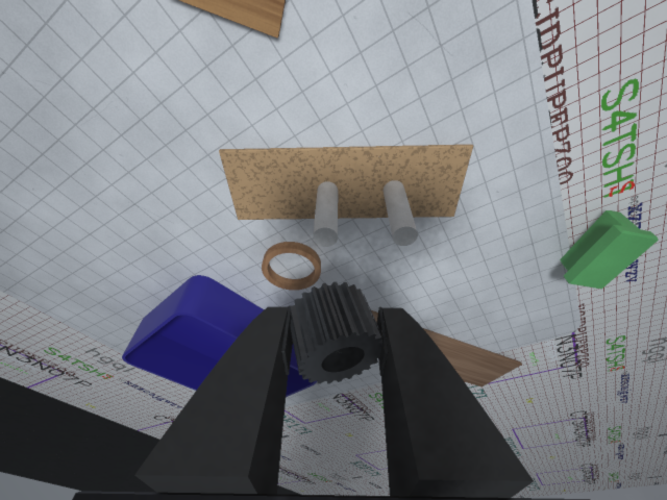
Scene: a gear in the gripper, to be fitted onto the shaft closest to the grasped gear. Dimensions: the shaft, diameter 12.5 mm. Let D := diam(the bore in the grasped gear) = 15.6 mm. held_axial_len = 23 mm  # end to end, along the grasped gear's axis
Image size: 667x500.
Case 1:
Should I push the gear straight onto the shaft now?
Not yet. Swing the gear's back end 16° to the left, pivoting on its leading end. Move the gear 2.1 mm to the left. Then slide it straight on.
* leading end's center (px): (327, 309)
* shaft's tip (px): (325, 237)
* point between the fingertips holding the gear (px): (335, 318)
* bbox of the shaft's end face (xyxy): [312, 227, 337, 246]
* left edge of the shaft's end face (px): (312, 237)
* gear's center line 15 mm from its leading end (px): (337, 341)
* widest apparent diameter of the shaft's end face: 25 px
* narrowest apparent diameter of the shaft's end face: 19 px
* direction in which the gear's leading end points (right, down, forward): [-0.26, -0.65, 0.72]
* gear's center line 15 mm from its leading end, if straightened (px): (326, 342)
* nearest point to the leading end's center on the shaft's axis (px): (321, 308)
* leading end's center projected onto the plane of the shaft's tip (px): (329, 238)
